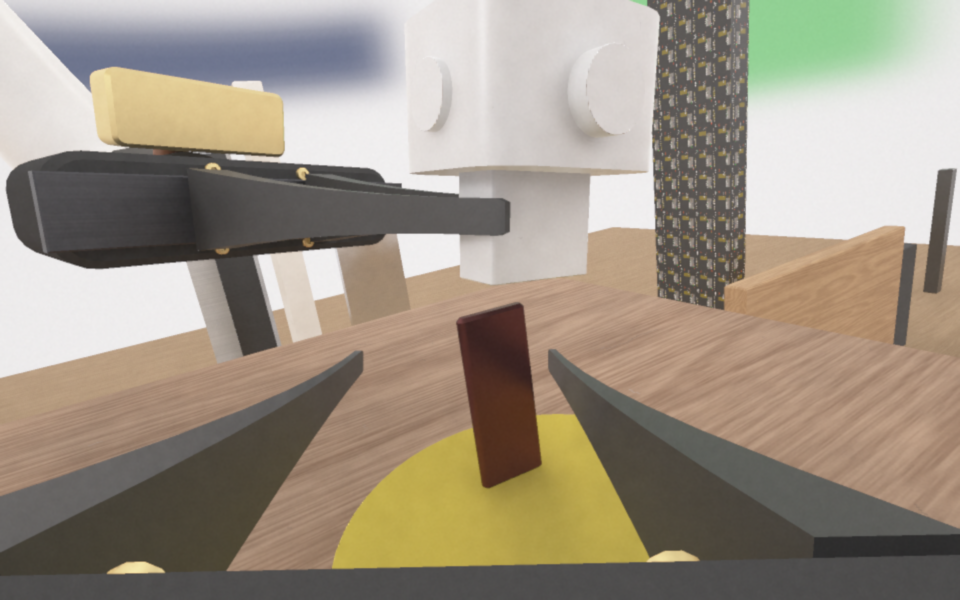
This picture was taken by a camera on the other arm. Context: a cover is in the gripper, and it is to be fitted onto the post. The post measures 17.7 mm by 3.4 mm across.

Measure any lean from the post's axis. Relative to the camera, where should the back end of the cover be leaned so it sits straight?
Toward the camera

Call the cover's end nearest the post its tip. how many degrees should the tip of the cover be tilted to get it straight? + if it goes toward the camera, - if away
-4.1°

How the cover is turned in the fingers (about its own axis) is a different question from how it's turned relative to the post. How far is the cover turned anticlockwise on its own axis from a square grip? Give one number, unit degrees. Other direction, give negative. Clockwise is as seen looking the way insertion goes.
-17.1

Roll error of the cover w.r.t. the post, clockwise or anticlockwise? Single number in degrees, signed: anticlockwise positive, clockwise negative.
8.7

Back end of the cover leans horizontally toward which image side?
Right

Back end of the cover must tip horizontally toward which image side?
Left

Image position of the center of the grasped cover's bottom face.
(524, 276)

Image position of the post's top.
(490, 310)

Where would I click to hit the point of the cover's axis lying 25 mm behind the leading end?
(526, 164)

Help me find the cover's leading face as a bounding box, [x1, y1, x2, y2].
[458, 268, 588, 286]

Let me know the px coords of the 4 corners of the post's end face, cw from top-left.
(458, 317), (517, 301), (520, 302), (461, 319)

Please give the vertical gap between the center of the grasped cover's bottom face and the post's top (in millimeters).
6.9

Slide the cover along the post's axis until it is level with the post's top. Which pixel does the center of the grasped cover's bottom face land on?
(527, 304)

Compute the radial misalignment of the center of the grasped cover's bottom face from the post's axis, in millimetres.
9.0
